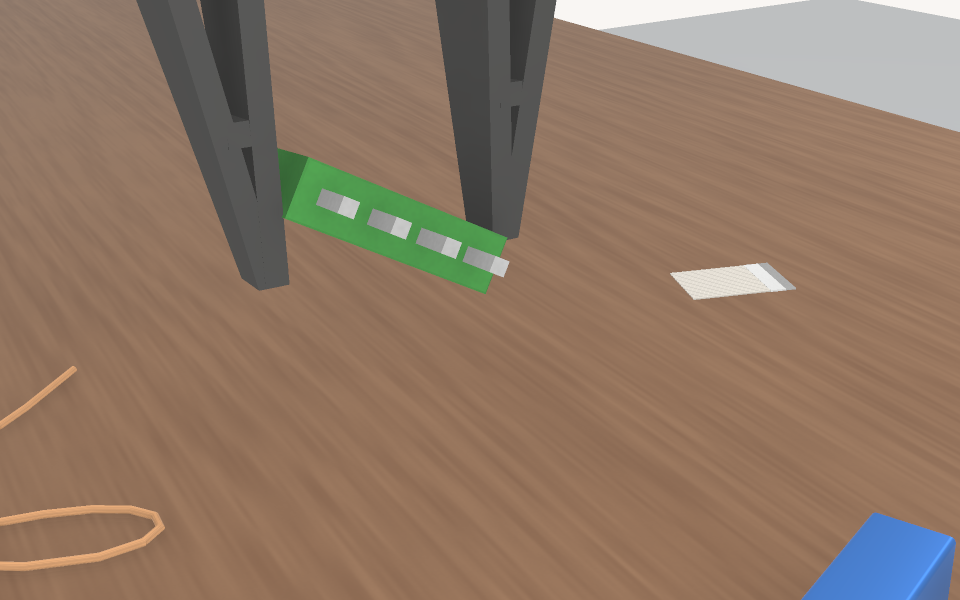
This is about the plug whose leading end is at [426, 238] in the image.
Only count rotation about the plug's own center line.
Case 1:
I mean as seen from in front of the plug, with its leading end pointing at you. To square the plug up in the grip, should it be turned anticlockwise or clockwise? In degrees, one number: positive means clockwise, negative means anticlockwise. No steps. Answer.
-30
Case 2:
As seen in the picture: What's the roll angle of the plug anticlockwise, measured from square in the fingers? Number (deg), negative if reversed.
-30
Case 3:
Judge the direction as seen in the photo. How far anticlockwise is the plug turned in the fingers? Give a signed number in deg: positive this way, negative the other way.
-30
